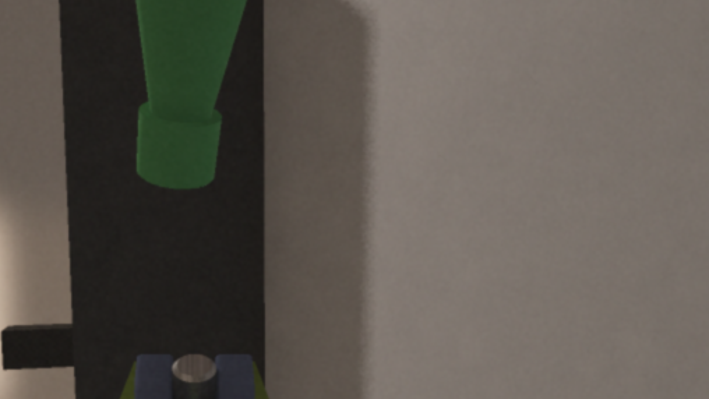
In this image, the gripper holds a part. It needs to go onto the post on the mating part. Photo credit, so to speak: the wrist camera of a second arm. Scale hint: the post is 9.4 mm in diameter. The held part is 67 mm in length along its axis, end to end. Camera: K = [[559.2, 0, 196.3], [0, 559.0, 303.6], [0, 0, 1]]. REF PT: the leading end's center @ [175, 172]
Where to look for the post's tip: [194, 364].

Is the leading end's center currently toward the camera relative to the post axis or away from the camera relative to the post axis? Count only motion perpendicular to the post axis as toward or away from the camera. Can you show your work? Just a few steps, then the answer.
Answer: Leading end at [175, 172], post at [194, 364]
Gap along the axis ≈ 36.7 mm
Pushed straight on, it lands at [178, 325]
Its miss has a component of 39.7 px away from the camera
Scale that way ≈ 2.61 px/mm
Offset = 39.7 / 2.61 = 15.2 mm
So: away
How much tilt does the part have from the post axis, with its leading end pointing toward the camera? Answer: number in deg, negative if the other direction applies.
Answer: -5
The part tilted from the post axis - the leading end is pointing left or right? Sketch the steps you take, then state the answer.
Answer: Leading end at [175, 172]
30 mm back along its center line: [189, 6]
If it were straight, that would be at [172, 3]
The difference has a component of 17.6 px right
At about 5.85 px/mm, that's 17.6 / 5.85 = 3.0 mm
Its back end leans asin(3.0 / 30) = 6° that way, so its leading end points left
So: left
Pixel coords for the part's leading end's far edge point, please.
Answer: [176, 158]
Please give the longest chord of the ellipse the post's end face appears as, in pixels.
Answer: 35 px
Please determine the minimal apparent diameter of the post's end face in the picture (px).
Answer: 22 px
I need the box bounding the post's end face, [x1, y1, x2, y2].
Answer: [176, 354, 212, 375]
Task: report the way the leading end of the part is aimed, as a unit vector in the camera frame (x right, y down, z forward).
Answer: [-0.10, 0.80, 0.59]
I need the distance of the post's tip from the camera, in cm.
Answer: 11.9 cm
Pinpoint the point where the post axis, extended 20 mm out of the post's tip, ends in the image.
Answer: [194, 282]
